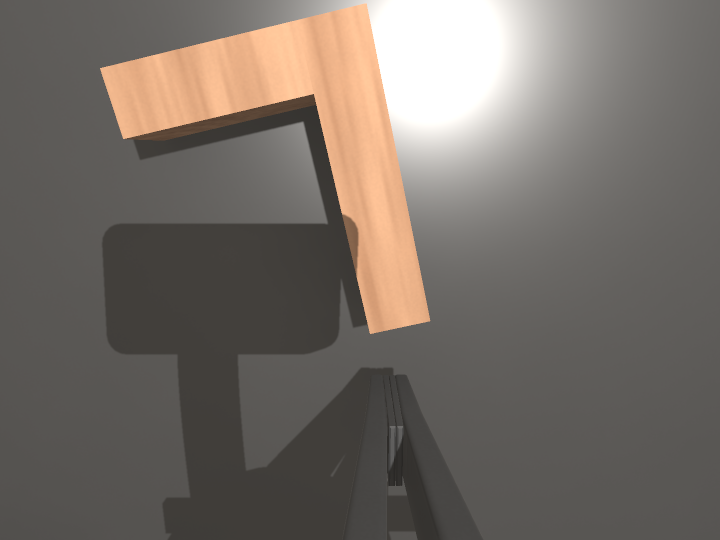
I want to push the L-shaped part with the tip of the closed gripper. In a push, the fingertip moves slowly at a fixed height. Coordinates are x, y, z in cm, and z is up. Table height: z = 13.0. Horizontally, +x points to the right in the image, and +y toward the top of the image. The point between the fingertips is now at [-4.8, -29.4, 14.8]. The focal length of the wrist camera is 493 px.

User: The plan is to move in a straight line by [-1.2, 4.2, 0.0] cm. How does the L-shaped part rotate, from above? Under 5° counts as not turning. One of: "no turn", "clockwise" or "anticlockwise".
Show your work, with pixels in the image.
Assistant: The push goes from [388, 400] to [350, 272].
In the image, it goes mostly up.
The center of mass is at [314, 145].
The push's line passes through the center of mass.
Pushing up, through the center of mass, slides it with almost no turn.
Answer: no turn

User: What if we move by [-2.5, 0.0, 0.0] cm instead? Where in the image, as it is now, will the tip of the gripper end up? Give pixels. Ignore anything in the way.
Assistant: [310, 400]

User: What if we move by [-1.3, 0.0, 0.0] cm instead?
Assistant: [346, 400]
